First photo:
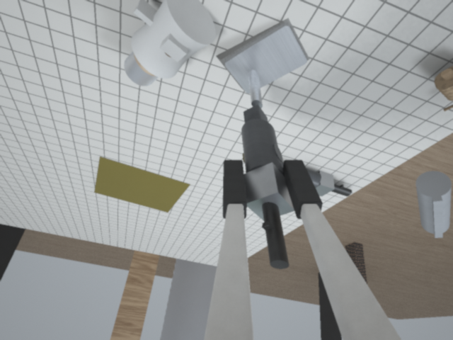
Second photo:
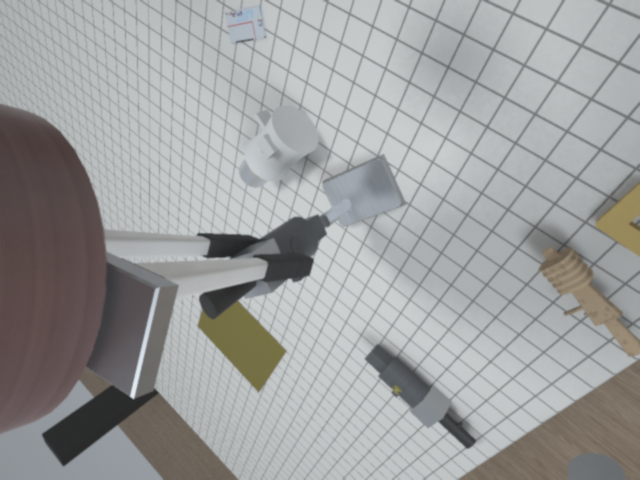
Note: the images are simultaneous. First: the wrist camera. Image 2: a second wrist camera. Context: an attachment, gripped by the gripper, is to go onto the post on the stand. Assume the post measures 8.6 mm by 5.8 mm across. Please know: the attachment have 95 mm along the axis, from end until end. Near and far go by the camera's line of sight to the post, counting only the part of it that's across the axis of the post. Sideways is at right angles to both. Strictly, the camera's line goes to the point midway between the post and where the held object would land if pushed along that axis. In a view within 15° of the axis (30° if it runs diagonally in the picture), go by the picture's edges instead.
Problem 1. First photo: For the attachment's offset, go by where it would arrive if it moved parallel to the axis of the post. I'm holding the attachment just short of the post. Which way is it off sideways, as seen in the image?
Left.
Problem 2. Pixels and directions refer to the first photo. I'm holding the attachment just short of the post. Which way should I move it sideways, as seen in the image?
Right.
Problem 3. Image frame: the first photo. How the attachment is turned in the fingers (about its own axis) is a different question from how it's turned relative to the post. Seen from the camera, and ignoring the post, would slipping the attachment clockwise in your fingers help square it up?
Yes
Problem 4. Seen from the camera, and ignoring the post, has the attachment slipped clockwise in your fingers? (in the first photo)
No
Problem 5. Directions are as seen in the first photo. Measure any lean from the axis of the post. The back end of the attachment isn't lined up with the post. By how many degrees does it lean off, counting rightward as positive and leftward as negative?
+2°
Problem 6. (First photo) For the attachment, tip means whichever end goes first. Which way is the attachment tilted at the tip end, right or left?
Left
